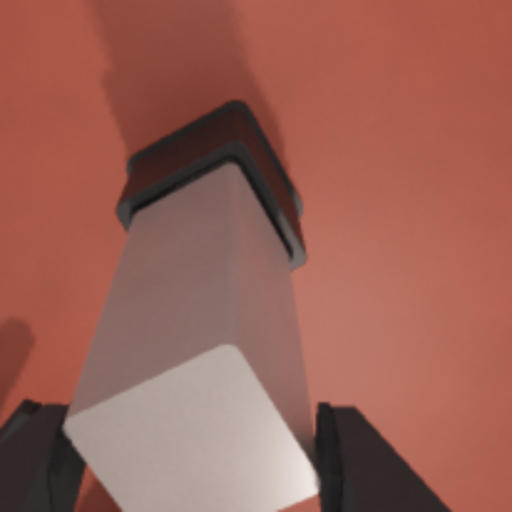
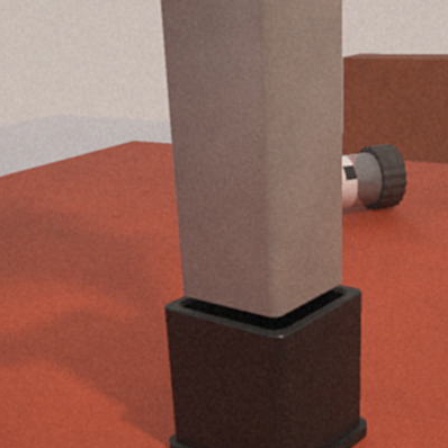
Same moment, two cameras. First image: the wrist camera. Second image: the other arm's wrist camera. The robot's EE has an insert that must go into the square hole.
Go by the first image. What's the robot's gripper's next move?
It's lined up and straight, so push it straight in.

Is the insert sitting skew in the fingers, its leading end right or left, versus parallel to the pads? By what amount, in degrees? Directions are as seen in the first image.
0 degrees

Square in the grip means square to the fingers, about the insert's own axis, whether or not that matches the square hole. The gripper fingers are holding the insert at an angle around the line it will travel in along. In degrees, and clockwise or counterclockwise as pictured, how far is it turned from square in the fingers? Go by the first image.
29 degrees, counterclockwise

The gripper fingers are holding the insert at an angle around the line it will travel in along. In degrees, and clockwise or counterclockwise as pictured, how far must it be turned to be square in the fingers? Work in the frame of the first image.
29 degrees, clockwise
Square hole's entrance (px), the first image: (211, 235)
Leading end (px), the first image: (211, 238)
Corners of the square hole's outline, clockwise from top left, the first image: (128, 212), (235, 154), (293, 257), (189, 310)
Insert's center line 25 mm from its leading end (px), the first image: (208, 275)
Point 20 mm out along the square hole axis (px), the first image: (209, 263)
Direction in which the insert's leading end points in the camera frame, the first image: [0.04, -0.31, 0.95]
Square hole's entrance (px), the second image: (264, 297)
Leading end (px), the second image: (263, 287)
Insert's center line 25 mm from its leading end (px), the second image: (260, 196)
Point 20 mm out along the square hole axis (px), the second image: (261, 225)
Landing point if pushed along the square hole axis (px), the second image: (264, 297)
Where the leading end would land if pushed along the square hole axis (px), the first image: (211, 235)
